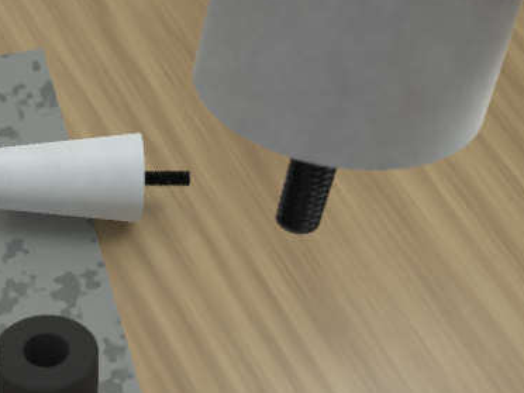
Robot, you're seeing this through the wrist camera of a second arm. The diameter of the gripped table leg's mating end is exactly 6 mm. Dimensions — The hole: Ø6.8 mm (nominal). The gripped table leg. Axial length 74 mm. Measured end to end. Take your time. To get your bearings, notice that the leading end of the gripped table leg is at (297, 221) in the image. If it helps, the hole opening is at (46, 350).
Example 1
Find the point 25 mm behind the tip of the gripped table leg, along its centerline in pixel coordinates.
(350, 32)
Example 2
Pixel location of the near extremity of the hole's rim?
(42, 367)
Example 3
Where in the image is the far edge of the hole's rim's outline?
(49, 333)
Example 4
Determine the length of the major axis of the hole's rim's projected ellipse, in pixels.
47 px
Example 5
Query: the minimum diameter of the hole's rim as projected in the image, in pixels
34 px
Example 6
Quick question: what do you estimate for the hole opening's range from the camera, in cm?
11.5 cm
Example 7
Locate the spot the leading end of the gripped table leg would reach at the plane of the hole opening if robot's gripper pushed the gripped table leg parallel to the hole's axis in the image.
(270, 324)
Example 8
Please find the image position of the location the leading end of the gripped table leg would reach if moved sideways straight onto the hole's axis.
(39, 246)
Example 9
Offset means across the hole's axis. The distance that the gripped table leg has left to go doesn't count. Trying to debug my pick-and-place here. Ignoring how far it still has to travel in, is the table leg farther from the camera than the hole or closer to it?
Farther
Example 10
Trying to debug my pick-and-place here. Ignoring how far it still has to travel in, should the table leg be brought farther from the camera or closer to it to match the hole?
Closer
